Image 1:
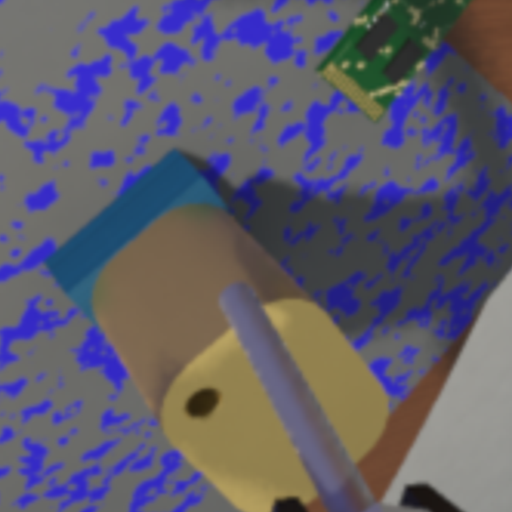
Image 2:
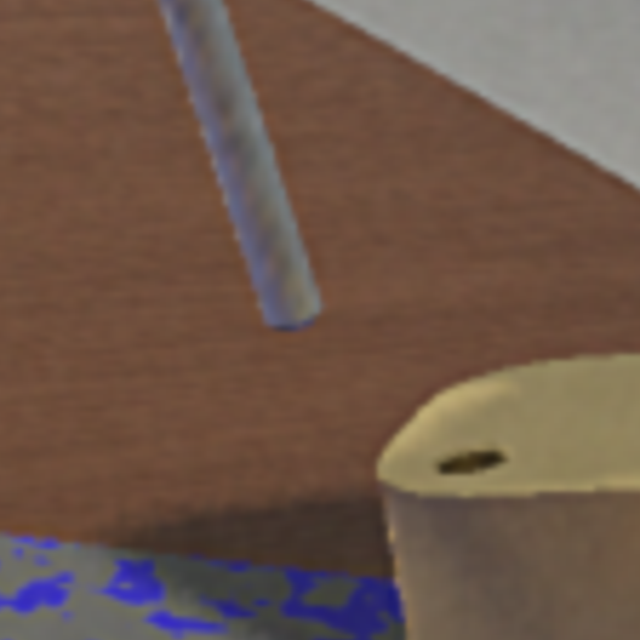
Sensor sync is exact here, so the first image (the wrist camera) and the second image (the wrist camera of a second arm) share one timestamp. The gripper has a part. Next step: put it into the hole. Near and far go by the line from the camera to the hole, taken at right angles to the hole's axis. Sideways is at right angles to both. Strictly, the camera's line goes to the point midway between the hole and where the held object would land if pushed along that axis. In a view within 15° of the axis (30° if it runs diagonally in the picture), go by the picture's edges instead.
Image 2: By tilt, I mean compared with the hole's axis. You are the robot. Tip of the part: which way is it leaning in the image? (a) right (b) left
a
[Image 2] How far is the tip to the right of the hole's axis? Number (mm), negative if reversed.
-14.1
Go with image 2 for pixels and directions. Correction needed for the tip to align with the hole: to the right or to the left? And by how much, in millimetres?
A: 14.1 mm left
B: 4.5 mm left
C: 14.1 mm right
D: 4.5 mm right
C
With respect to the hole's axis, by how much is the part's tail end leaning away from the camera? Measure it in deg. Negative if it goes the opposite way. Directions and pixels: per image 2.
-4
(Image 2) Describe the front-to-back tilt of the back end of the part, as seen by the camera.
Leaning toward the camera
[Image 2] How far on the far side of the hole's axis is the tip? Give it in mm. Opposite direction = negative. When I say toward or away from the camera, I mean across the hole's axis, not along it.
+24.5
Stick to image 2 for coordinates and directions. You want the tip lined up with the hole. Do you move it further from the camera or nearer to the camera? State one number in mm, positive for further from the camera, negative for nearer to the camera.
-24.5
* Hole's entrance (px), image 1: (203, 405)
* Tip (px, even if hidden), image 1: (234, 294)
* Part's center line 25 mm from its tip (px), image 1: (282, 379)
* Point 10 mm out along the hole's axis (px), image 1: (224, 435)
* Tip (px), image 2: (297, 323)
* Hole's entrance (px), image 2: (471, 458)
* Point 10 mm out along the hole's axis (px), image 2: (452, 355)
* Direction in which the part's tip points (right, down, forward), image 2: [0.33, 0.89, 0.33]
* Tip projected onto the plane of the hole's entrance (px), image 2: (314, 408)
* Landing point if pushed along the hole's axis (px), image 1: (213, 269)
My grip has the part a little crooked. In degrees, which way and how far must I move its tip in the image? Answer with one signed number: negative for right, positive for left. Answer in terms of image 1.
6°
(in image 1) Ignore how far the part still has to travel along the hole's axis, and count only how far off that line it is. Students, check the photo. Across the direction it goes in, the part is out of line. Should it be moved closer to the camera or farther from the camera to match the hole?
Farther
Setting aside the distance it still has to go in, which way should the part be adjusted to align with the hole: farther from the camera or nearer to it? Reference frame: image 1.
Farther
